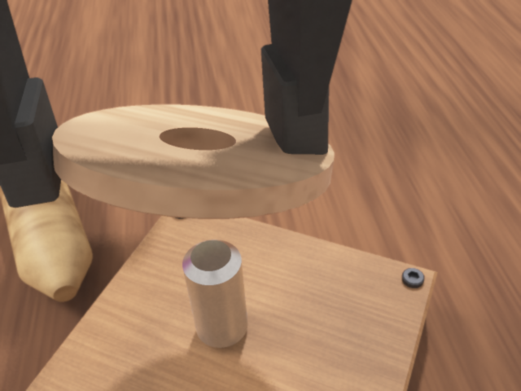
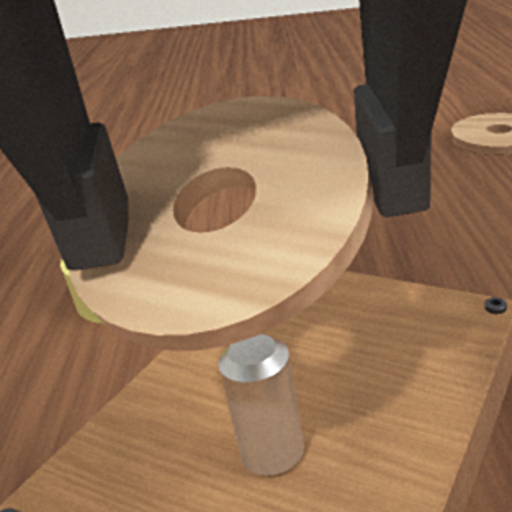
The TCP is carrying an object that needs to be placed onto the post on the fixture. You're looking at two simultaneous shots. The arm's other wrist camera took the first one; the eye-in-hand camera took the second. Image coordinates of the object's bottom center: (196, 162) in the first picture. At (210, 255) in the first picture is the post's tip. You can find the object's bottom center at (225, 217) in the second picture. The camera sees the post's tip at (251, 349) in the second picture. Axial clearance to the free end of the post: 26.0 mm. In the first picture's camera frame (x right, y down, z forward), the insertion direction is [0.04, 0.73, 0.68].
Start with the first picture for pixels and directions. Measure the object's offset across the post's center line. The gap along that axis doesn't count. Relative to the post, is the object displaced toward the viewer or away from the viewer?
Toward the viewer

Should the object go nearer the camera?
No
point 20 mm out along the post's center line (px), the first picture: (199, 185)
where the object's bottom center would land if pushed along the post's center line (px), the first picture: (211, 257)
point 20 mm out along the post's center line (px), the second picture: (232, 252)

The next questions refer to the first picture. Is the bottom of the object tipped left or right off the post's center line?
left

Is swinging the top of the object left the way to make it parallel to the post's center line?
yes

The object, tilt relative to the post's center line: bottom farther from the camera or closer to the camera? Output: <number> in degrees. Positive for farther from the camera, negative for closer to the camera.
-19

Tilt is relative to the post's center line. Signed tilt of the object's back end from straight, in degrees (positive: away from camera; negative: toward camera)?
+19°
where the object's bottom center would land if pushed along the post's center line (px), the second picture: (251, 346)
